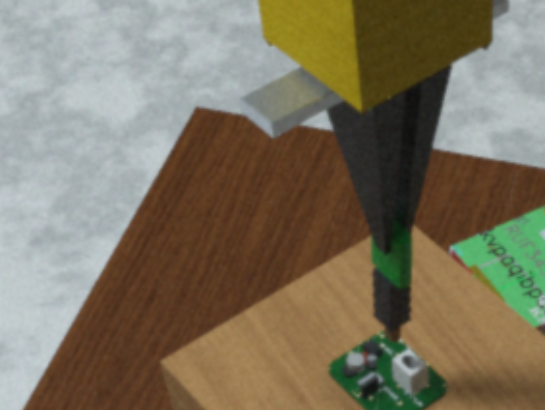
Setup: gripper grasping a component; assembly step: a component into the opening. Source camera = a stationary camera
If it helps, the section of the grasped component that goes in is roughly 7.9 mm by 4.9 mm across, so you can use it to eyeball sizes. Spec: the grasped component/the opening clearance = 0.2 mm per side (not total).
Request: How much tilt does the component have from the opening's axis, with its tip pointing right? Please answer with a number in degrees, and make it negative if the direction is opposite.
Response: -1
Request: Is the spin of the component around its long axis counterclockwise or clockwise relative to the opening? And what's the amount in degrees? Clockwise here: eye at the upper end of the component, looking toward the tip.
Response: Can't tell exactly from this view: probably between 26° clockwise and 6° counterclockwise. I'd look again from closer, or from another side.
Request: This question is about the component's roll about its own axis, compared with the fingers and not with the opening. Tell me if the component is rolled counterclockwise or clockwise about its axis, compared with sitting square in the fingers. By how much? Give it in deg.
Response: Hard to tell from this view: somewhere between 27° clockwise and 5° counterclockwise. A closer look or another angle would help.
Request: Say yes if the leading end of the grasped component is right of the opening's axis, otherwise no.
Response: No
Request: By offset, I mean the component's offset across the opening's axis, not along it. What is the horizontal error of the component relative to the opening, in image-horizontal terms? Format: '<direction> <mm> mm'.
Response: left 7 mm
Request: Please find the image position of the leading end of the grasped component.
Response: [392, 336]
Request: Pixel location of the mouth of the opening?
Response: [409, 361]
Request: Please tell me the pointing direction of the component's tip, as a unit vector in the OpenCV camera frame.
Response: [-0.02, 0.59, 0.81]
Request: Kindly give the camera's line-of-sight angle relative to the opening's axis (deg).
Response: 40°
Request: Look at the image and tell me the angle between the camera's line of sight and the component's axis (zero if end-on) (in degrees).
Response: 39°
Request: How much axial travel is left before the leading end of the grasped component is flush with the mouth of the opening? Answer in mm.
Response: 17 mm
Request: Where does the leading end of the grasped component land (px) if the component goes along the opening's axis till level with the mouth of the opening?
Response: [393, 363]
